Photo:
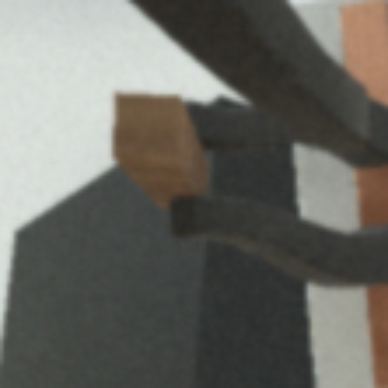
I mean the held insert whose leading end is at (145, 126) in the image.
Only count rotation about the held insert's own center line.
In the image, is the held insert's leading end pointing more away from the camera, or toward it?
Toward

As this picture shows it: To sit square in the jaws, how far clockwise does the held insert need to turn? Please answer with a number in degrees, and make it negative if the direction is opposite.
-8
